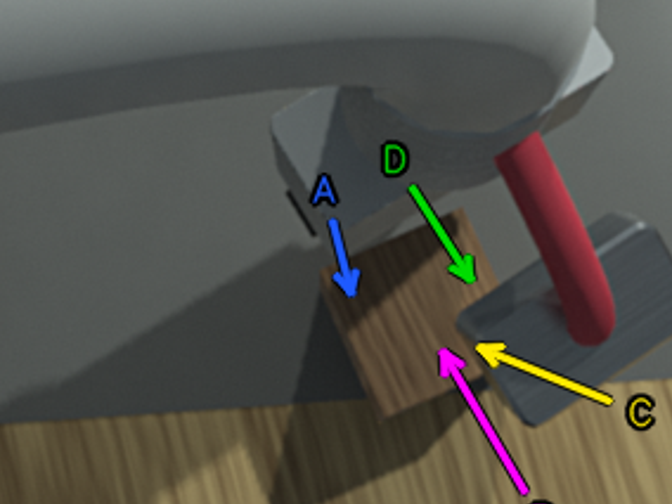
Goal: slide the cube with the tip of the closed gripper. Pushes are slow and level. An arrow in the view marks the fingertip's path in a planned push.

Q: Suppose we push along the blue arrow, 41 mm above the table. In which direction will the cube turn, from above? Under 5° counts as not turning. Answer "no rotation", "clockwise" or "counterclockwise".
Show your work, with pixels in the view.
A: The push goes from (332, 222) to (351, 292).
In the view, it goes mostly down.
The center of mass is at (419, 318).
The push's line passes left of the center of mass.
Pushing down, left of the center of mass, turns it counterclockwise.
Answer: counterclockwise
